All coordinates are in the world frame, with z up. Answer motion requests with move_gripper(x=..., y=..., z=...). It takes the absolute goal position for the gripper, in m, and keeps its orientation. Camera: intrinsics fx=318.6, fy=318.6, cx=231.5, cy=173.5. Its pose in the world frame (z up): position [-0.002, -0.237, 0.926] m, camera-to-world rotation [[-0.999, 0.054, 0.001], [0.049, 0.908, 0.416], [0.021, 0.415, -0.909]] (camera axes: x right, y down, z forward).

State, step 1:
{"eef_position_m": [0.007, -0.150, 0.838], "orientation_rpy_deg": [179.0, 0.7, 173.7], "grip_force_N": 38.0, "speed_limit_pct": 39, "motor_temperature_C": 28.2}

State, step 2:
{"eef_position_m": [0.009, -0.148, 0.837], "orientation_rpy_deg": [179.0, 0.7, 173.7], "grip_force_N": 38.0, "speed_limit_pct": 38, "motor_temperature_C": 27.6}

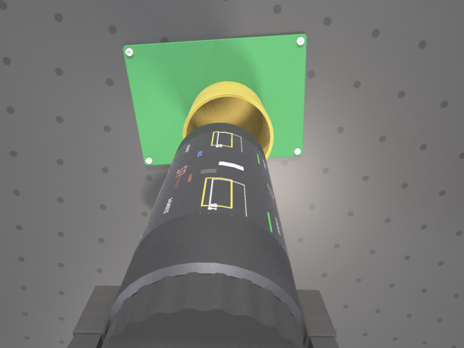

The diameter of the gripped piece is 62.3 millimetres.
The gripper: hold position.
move_gripper(x=0.009, y=-0.148, z=0.837)
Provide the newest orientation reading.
[179.0, 0.7, 173.7]
